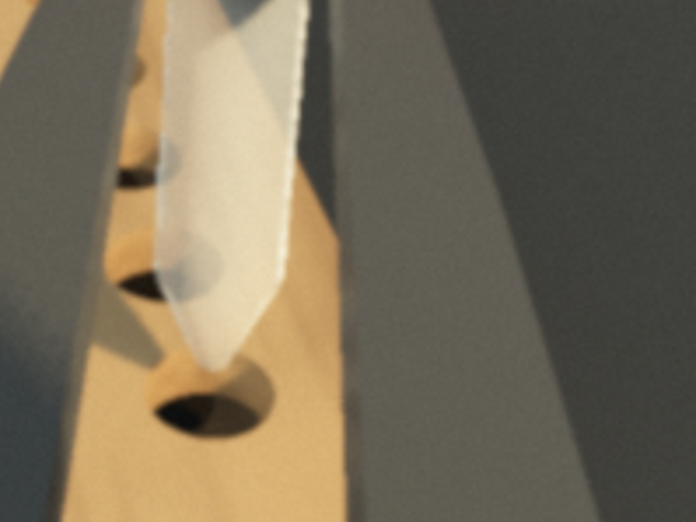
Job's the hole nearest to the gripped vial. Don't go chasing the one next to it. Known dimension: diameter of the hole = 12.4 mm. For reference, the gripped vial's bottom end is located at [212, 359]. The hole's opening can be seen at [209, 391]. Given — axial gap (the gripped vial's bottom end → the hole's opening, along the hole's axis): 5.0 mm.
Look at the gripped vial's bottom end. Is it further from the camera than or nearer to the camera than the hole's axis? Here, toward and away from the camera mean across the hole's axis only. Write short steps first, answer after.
Leading end at [212, 359], hole at [209, 391]
Gap along the axis ≈ 5.0 mm
Pushed straight in, it lands at [209, 402]
Its miss has a component of 10.7 px nearer to the camera
Scale that way ≈ 7.56 px/mm
Offset = 10.7 / 7.56 = 1.4 mm
Final answer: nearer

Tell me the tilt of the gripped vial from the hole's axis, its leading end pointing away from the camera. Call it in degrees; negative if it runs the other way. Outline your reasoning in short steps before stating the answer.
If it were straight, the gripped vial would be seen about 49° from end-on
It's seen about 49° from end-on
Its tail end leans 49 - 49 = 0°
Final answer: 0

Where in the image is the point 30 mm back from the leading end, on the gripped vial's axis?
[231, 79]

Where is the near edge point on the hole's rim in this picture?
[206, 439]

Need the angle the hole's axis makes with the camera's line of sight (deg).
48 deg

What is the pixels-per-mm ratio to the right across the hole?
10.7

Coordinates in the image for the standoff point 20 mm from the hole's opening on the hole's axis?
[222, 214]

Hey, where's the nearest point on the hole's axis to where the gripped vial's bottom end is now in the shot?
[212, 349]
